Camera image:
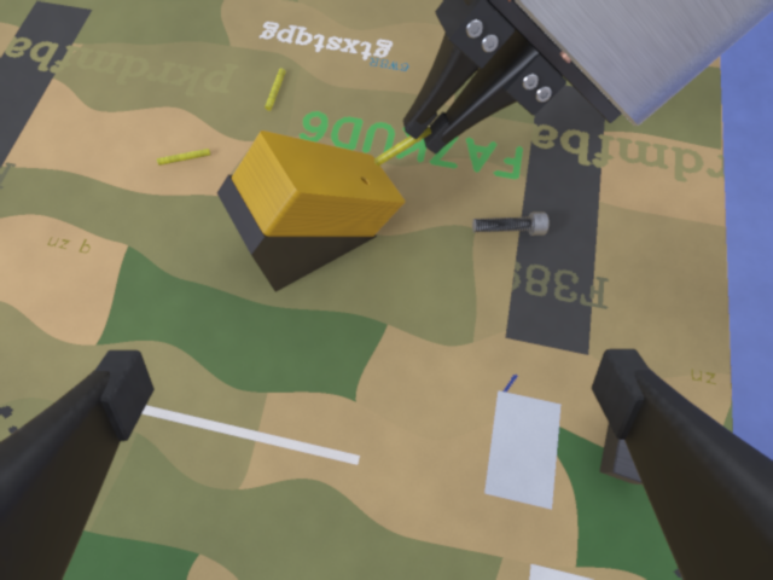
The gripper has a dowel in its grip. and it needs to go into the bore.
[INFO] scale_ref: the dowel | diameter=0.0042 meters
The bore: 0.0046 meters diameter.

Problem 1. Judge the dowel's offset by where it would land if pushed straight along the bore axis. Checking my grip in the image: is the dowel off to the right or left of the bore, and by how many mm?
Left, 1 mm

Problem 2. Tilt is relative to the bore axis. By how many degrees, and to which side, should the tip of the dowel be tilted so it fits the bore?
16° to the right

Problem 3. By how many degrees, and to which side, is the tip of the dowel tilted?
16° to the left

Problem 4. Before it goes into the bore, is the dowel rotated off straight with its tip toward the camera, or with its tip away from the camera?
It's rotated with its tip away from the camera.

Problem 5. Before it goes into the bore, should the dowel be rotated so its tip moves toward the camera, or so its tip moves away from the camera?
It should be rotated so its tip moves toward the camera.

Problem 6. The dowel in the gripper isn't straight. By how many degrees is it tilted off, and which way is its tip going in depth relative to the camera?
6°, tip away from the camera

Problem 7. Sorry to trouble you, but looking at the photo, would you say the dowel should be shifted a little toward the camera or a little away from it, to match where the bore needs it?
toward
